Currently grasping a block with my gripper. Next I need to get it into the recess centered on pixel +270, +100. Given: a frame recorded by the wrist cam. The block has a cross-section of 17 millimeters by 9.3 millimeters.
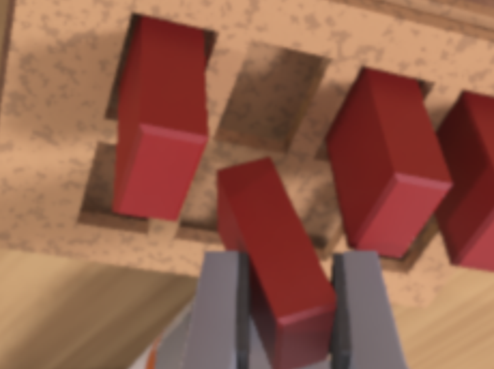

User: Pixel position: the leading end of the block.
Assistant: (241, 192)
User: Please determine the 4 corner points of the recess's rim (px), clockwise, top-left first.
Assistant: (251, 39), (332, 58), (286, 154), (212, 139)
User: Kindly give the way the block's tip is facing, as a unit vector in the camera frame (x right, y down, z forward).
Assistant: [-0.33, -0.74, 0.58]
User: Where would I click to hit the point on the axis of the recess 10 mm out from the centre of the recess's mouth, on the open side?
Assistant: (276, 142)
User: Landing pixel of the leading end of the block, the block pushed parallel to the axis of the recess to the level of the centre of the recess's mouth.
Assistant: (239, 169)
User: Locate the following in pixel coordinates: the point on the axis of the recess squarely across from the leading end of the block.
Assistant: (273, 123)
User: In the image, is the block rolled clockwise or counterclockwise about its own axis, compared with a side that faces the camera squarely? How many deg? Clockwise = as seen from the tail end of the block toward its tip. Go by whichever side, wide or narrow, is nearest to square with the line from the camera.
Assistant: 14° clockwise
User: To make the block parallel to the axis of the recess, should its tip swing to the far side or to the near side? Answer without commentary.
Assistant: Far side
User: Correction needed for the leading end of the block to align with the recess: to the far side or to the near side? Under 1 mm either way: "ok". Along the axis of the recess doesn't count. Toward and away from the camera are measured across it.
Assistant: Near side
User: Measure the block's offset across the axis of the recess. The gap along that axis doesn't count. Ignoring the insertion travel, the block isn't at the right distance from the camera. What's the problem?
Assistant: It's too far from the camera.
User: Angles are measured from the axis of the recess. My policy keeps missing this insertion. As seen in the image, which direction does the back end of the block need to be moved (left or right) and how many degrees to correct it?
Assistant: Left, 14 degrees
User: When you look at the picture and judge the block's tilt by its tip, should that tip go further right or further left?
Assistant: The tip should go further right.
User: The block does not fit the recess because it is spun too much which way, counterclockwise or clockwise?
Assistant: counterclockwise
